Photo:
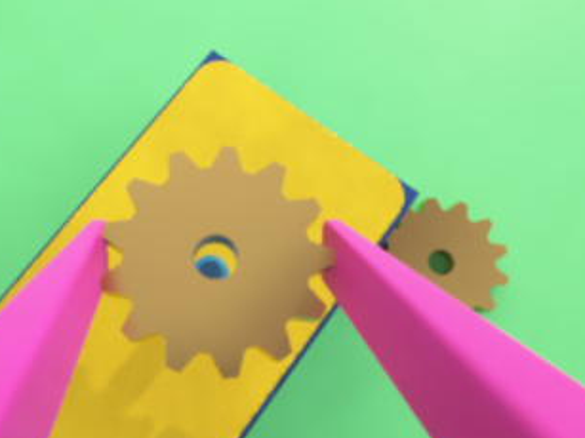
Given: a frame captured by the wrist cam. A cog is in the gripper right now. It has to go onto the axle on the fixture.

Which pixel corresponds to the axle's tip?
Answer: (210, 272)

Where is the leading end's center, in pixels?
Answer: (215, 264)

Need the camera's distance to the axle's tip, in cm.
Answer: 16.6 cm

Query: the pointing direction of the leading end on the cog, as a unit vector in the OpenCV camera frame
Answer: [0.03, 0.24, 0.97]

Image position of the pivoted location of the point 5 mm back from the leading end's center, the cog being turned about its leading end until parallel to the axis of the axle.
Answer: (216, 260)

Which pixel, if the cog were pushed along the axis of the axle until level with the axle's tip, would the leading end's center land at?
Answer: (211, 274)

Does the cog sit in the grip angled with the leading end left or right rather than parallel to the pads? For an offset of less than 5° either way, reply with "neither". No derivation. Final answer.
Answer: neither

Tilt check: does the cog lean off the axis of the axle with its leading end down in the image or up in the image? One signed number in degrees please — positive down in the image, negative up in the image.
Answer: 0.0
